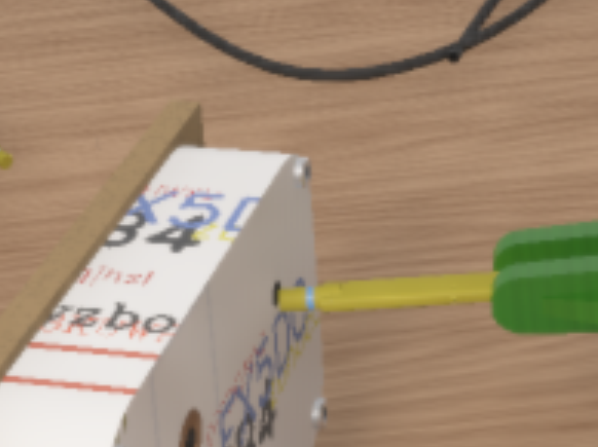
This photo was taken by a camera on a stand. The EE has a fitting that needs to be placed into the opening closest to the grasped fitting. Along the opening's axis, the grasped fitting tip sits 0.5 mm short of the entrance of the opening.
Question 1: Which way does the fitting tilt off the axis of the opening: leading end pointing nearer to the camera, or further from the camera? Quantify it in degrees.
nearer, 7°
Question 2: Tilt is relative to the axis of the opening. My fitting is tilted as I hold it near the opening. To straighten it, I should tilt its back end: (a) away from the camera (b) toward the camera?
b
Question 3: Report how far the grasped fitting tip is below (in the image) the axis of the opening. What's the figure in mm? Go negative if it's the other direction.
1.0
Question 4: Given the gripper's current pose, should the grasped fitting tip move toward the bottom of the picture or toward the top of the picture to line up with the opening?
up
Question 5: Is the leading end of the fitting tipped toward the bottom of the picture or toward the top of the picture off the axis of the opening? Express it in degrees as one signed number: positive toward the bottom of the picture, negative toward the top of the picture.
8
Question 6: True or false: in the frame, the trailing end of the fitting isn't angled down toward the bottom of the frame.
True
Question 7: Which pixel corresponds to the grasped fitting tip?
[280, 300]
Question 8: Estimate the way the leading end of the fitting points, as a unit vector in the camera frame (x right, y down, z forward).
[-0.99, 0.08, 0.08]
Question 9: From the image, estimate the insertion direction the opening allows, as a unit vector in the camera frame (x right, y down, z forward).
[-0.97, -0.03, 0.24]
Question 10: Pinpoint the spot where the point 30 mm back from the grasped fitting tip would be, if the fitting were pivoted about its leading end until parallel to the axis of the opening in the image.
[460, 316]
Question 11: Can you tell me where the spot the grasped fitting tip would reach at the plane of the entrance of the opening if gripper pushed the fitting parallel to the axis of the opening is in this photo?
[277, 300]
